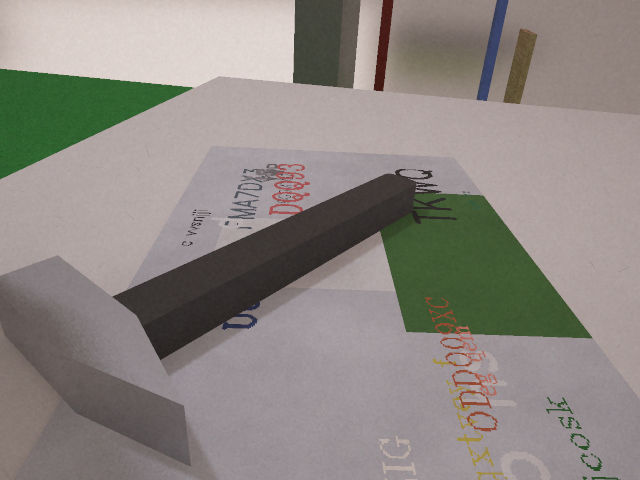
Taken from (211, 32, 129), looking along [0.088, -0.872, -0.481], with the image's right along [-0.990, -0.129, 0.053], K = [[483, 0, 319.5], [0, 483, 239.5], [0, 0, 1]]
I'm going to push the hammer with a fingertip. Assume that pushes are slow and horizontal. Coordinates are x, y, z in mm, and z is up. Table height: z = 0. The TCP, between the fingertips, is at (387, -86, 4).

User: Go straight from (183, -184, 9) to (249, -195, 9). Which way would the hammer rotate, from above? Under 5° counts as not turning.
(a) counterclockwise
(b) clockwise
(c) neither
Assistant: a
